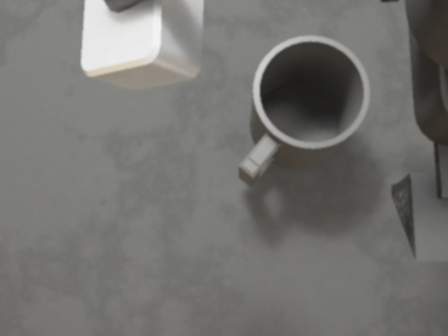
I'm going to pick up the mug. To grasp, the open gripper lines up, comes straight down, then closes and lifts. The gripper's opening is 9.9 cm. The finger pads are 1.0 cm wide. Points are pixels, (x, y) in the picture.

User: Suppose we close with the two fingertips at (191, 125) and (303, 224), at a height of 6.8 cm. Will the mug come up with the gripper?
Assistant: Yes.
